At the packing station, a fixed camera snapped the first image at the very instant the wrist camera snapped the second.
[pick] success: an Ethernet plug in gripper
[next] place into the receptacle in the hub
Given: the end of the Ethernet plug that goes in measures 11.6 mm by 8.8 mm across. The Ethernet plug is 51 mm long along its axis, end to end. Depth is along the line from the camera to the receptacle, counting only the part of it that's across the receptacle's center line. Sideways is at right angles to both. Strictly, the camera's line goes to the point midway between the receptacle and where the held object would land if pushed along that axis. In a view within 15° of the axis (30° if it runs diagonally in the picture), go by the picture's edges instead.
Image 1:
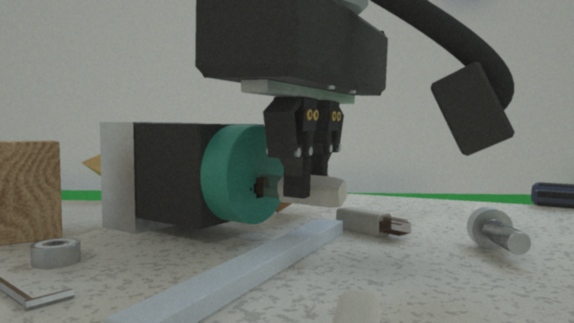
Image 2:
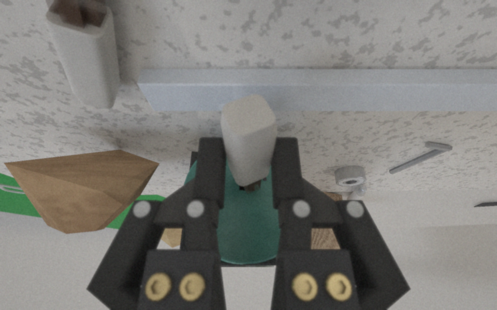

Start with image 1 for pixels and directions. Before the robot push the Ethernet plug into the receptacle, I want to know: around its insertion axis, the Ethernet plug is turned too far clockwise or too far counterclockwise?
Too far counterclockwise

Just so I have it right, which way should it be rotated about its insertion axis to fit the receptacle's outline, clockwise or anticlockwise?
Clockwise

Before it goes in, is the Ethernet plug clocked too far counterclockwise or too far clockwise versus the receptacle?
counterclockwise

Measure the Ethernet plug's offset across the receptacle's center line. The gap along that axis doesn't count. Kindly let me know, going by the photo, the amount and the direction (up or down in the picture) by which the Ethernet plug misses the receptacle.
Up, 2 mm

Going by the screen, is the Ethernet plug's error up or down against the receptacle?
The error is up on the screen.

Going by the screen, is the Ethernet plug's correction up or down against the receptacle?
The correction is down on the screen.

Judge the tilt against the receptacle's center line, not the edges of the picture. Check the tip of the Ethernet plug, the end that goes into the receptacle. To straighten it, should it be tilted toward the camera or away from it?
Away from it

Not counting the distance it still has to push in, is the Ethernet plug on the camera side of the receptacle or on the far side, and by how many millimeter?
On the camera side, 1 mm.

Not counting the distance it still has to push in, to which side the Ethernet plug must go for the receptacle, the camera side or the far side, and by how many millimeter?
To the far side, 1 mm.

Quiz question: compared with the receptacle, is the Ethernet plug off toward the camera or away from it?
Toward it
